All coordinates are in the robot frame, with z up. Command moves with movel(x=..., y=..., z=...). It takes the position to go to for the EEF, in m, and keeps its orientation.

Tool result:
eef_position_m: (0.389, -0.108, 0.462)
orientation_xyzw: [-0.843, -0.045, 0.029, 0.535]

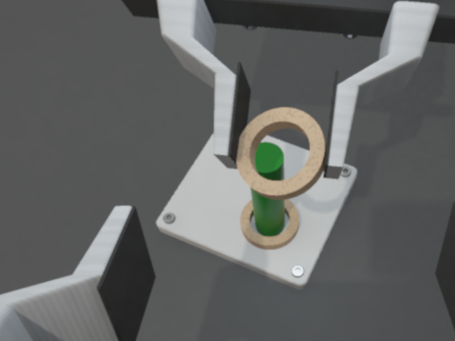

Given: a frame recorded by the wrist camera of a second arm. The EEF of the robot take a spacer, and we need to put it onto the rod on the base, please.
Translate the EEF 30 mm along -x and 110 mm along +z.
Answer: movel(x=0.359, y=-0.108, z=0.572)
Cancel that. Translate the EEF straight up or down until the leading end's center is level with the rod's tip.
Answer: movel(x=0.389, y=-0.108, z=0.438)
